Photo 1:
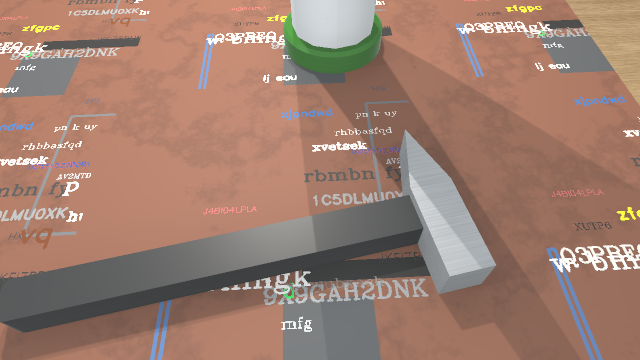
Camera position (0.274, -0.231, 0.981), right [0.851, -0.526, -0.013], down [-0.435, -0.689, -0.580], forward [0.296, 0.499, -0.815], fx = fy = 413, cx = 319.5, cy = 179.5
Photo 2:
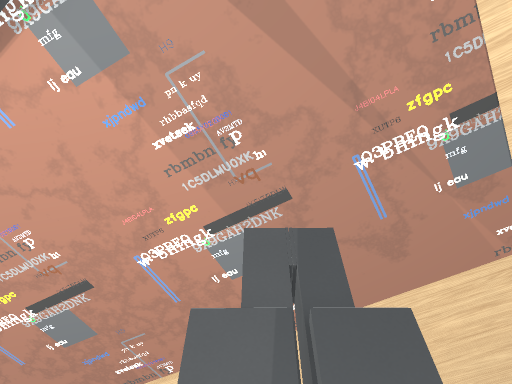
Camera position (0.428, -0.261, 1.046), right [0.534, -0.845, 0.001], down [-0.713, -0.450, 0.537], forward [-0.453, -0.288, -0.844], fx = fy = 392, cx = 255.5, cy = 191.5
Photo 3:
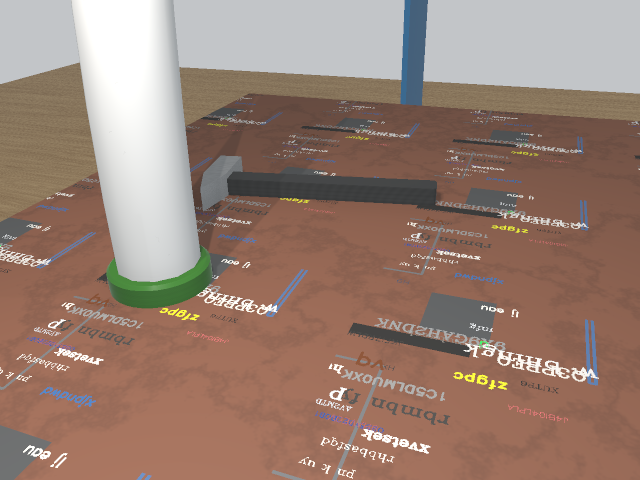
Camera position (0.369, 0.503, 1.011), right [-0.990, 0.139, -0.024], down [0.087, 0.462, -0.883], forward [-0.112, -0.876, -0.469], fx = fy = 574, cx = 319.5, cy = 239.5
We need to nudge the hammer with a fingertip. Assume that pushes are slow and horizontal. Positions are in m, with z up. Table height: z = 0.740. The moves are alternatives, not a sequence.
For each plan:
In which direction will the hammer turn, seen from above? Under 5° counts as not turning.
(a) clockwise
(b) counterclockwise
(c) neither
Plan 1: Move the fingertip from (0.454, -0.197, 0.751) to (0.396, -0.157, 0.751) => c
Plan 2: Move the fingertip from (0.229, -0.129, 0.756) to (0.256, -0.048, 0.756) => a
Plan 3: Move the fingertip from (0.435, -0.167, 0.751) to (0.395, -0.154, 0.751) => c
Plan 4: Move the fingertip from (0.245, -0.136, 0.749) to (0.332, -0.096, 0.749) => a
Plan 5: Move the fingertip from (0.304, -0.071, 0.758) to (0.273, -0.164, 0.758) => b
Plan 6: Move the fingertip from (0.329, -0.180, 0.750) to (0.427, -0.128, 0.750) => a
